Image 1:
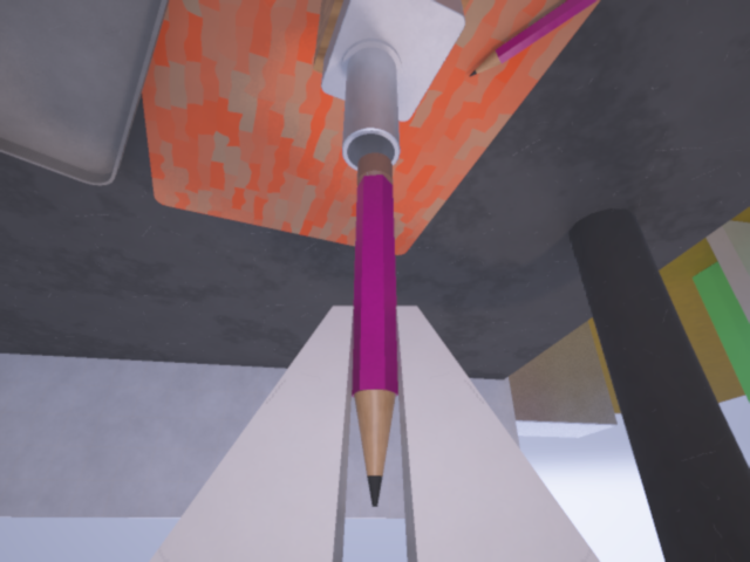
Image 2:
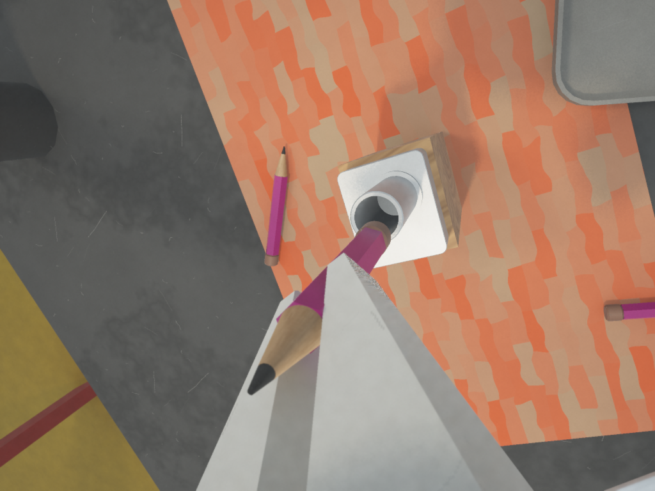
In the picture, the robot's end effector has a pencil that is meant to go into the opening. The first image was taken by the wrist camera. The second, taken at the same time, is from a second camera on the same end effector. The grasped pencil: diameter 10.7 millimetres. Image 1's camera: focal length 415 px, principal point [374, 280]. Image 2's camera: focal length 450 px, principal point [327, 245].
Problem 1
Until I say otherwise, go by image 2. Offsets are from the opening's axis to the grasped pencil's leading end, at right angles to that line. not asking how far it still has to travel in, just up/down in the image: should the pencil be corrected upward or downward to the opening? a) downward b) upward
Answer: b
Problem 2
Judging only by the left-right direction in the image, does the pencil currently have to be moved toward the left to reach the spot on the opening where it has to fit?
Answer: Yes
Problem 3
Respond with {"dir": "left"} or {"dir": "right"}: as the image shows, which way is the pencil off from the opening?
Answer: {"dir": "right"}
